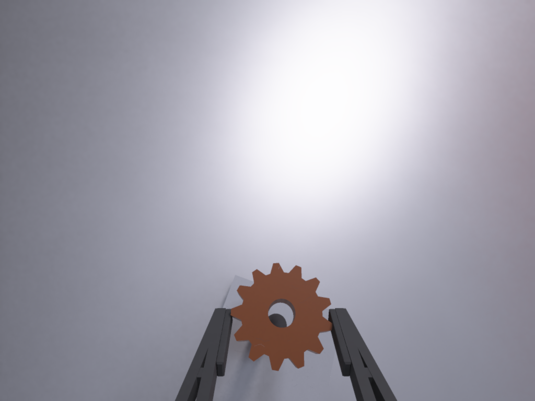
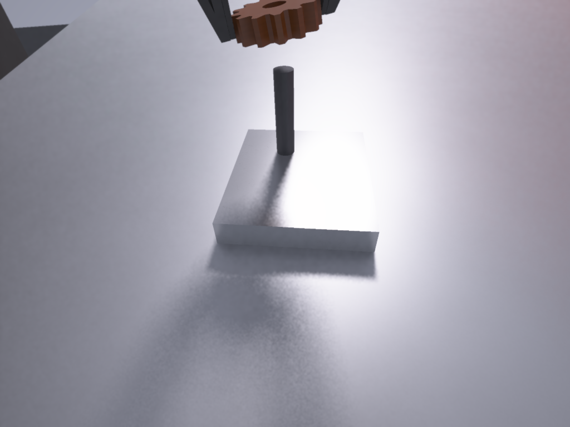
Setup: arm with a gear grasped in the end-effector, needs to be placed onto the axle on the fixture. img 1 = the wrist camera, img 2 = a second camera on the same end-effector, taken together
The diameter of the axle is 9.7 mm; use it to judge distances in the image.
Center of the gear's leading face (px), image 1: (280, 315)
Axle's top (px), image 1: (276, 325)
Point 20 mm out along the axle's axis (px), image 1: (285, 321)
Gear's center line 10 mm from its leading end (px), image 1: (281, 313)
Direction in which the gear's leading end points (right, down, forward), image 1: [0.00, 0.45, 0.90]
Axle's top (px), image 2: (283, 69)
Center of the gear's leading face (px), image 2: (279, 31)
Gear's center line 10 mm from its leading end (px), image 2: (274, 5)
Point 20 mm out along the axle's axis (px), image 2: (282, 19)
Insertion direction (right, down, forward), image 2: [0.03, 0.74, 0.67]
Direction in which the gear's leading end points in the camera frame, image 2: [0.18, 0.72, 0.67]
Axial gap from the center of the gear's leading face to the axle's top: 15 mm
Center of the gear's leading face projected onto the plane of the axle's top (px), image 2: (280, 67)
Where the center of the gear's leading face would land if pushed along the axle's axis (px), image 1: (274, 319)
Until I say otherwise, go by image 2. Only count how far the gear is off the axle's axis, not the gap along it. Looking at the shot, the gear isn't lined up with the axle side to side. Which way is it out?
Left
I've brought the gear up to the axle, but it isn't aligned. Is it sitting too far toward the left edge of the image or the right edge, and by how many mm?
The left edge, 1 mm
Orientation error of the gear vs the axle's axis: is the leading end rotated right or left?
Right
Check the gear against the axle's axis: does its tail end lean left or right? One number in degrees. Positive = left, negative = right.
9
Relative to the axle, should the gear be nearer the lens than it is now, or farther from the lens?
Nearer
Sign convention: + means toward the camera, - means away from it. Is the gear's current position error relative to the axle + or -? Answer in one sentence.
The error is -.
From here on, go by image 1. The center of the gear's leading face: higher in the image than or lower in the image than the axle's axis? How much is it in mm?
Higher, 3 mm
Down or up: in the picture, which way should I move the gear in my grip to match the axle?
down
